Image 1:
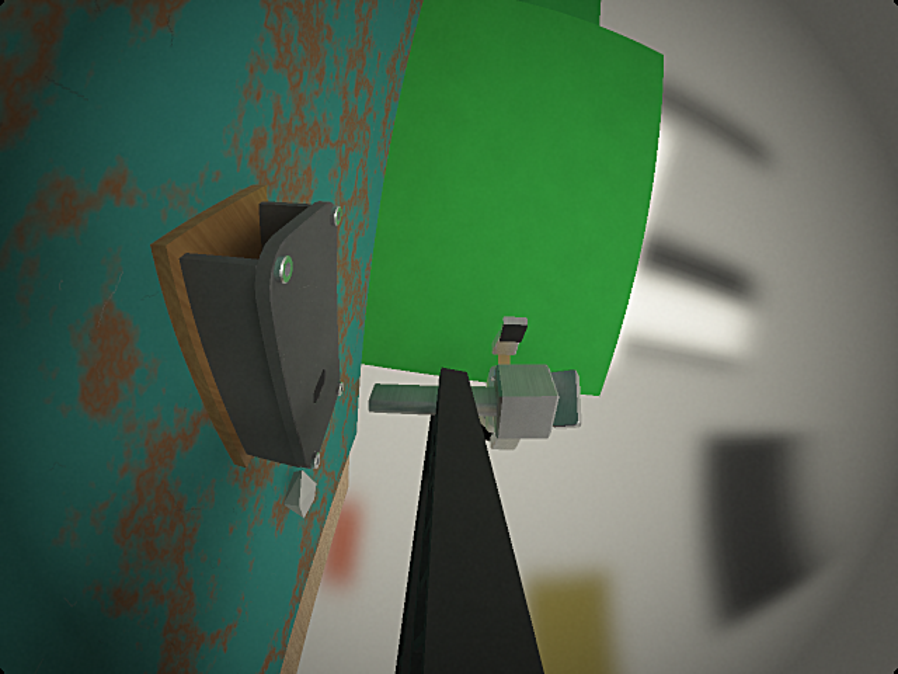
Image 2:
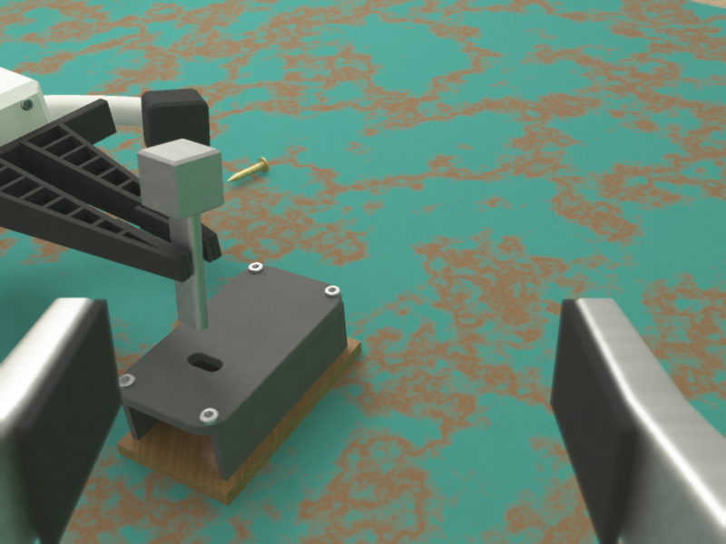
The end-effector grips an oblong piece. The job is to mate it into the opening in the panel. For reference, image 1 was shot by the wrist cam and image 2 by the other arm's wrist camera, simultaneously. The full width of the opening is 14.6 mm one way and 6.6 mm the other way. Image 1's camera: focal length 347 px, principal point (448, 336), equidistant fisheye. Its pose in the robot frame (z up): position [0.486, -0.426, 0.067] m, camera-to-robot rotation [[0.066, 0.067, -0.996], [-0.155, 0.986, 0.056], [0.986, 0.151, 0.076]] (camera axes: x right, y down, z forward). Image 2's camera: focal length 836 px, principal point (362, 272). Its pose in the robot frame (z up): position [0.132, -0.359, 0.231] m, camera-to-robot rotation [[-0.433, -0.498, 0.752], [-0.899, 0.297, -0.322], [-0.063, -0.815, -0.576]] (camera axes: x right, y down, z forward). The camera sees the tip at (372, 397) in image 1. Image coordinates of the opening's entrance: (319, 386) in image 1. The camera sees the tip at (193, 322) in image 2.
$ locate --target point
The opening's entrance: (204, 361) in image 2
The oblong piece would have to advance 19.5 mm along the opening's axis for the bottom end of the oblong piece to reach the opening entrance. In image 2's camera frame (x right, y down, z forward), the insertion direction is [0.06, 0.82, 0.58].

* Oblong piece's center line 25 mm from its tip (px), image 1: (443, 400)

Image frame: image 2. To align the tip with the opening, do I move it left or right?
Right

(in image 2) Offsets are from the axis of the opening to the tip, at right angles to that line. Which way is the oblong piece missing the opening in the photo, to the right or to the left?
It's missing it to the left.

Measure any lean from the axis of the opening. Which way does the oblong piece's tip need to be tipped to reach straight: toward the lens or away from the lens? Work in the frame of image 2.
Away from the lens, by 8°.

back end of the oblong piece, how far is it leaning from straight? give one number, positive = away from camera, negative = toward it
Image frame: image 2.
+8°
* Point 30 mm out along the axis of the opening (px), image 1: (402, 399)
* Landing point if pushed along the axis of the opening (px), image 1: (320, 388)

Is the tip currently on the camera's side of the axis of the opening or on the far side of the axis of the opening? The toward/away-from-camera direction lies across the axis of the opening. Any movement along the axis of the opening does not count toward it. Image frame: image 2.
Camera's side

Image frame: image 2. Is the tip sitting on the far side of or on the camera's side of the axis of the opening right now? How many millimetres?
1.1 mm to the camera's side
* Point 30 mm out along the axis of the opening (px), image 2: (189, 295)
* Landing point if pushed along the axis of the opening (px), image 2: (202, 364)

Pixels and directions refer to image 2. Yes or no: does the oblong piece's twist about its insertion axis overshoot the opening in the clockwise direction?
Yes

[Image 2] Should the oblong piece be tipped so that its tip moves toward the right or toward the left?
Its tip should move toward the right.

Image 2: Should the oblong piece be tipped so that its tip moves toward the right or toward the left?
Its tip should move toward the right.

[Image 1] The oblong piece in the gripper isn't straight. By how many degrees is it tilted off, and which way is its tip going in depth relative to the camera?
8°, tip away from the camera

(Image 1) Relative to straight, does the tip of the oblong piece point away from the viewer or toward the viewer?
away

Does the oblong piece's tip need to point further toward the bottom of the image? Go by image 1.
No

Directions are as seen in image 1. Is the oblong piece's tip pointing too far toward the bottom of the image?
Yes
